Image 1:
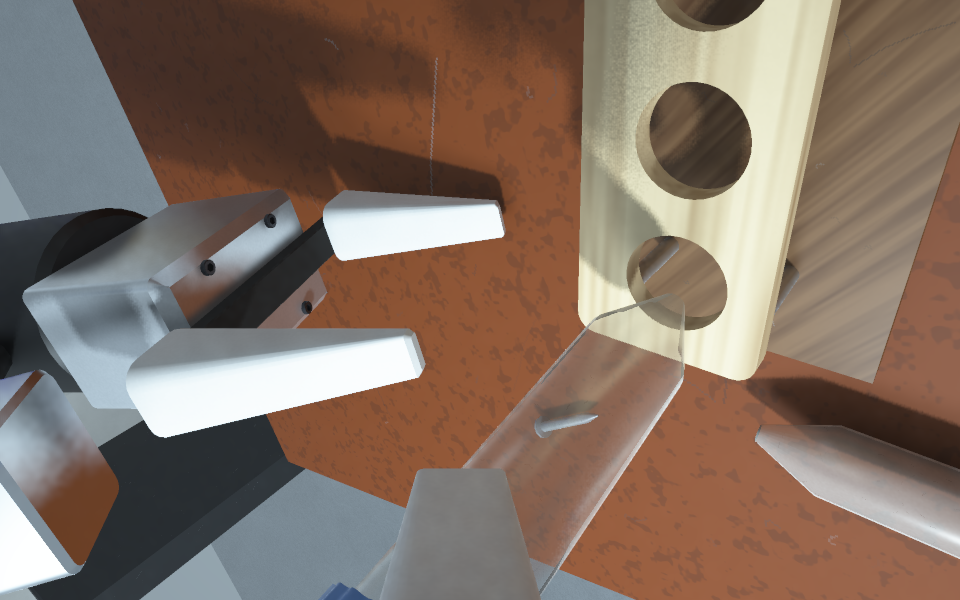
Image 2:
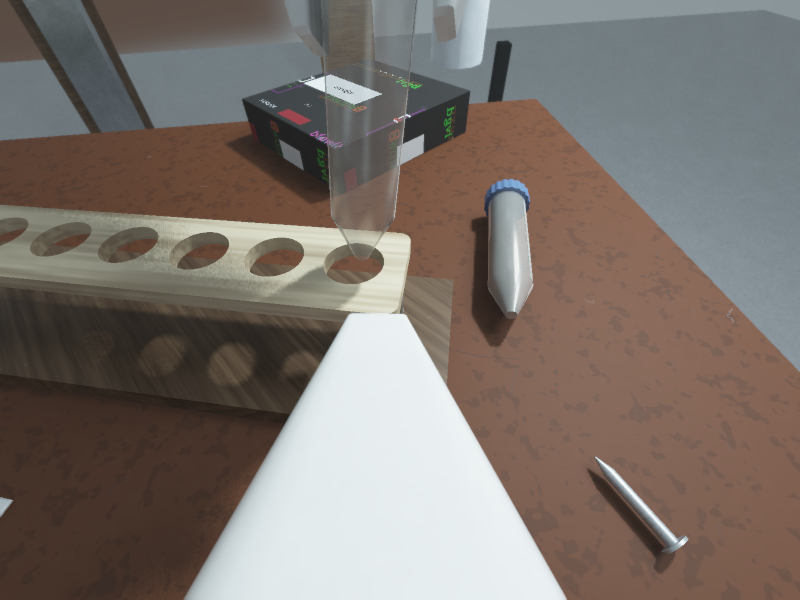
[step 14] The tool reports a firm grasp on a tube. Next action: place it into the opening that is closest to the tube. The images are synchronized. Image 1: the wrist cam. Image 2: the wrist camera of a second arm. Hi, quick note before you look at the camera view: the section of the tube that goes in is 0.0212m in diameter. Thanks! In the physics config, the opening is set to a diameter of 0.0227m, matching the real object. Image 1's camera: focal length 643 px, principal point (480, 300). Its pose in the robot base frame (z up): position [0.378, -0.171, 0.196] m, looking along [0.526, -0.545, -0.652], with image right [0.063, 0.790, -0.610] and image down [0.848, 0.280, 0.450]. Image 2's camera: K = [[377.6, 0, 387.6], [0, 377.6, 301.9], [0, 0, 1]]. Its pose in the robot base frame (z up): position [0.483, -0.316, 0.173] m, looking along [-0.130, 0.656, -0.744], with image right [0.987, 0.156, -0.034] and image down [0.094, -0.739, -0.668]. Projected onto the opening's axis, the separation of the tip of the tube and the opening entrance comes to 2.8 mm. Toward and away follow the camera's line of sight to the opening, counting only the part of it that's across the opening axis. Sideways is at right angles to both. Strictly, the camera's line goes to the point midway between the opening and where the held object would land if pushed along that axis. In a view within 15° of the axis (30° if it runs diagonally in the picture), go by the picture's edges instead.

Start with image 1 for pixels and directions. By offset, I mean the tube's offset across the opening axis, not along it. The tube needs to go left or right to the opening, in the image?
Left
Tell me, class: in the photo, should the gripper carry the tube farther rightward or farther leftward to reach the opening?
It should carry it farther leftward.
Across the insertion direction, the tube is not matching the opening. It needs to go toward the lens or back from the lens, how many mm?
Toward the lens, 2 mm.
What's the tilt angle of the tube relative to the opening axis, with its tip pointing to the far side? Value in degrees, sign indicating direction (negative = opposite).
-5.4
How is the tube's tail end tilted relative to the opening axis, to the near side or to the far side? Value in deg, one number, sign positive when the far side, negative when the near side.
5.4
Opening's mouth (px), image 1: (674, 284)
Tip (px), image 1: (672, 303)
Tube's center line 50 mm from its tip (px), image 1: (548, 465)
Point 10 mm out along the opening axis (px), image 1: (654, 305)
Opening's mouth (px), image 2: (353, 262)
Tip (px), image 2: (361, 255)
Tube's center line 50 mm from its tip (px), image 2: (365, 116)
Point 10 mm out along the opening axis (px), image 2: (350, 241)
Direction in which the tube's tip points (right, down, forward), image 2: [-0.07, 0.65, 0.75]
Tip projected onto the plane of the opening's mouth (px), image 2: (362, 261)
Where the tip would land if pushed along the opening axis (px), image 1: (678, 297)
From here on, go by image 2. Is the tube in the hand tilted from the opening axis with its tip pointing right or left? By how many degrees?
Left, 6.1°
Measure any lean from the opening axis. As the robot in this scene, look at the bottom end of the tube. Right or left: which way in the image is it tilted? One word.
left
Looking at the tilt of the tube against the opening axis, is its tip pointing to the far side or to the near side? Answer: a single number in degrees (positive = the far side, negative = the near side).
1.7
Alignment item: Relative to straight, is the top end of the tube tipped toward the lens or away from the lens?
The top end is tipped 1.7° toward the lens.
